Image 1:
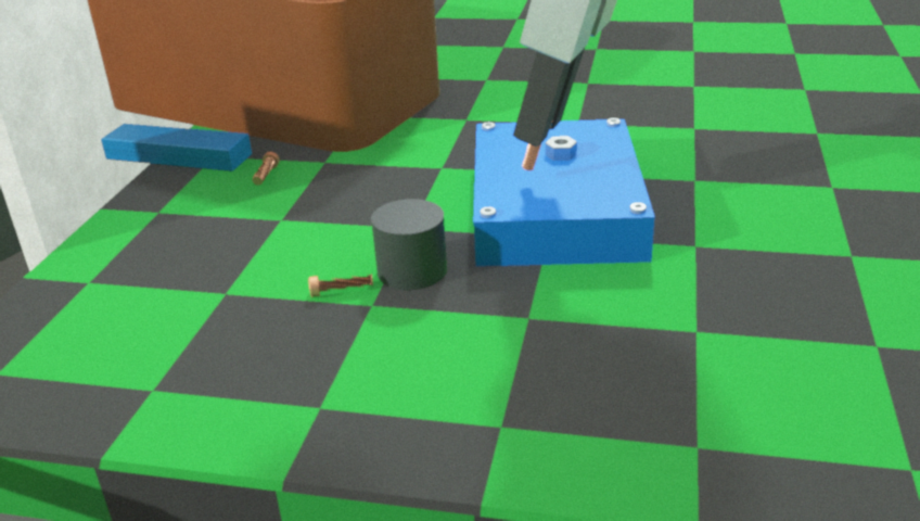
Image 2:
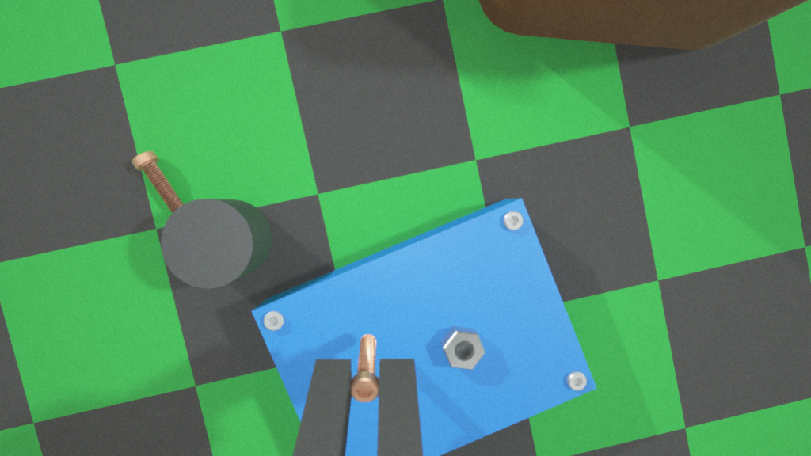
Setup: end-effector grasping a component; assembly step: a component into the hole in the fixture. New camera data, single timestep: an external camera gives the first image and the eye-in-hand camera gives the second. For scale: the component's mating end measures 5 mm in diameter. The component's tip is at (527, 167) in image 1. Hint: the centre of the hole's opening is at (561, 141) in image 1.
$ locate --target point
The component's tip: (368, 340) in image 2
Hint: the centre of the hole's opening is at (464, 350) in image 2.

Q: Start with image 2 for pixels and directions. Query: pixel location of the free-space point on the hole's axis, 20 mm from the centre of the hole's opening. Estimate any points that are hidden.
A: (477, 374)
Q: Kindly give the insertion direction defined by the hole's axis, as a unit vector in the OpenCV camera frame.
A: [-0.05, -0.05, 1.00]
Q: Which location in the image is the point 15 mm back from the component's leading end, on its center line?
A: (366, 371)
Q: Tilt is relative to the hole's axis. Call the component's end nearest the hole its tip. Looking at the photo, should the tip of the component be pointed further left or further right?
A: It should be pointed further left.
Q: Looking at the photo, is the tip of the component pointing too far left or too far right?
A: It's pointing too far right.
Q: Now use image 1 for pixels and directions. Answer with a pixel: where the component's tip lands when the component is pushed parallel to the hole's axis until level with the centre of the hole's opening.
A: (527, 169)
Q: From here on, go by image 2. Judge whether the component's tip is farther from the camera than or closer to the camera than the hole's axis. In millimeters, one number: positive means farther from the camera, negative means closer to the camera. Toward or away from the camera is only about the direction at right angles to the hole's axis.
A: -11
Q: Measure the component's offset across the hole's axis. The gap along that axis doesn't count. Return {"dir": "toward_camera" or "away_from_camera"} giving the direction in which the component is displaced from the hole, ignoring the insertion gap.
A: {"dir": "toward_camera"}
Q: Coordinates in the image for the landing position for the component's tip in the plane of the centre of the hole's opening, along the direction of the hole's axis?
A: (368, 339)
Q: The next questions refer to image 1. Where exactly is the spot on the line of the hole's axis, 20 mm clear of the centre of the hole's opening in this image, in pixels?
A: (561, 97)
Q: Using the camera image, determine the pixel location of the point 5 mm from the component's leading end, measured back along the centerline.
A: (530, 157)
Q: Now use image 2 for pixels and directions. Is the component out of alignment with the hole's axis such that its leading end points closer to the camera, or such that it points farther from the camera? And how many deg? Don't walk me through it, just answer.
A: 16 deg closer
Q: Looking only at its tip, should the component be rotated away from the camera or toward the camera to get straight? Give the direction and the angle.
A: Away from the camera, 16°
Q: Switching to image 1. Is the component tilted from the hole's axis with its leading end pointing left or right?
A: left
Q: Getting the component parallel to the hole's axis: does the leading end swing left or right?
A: right
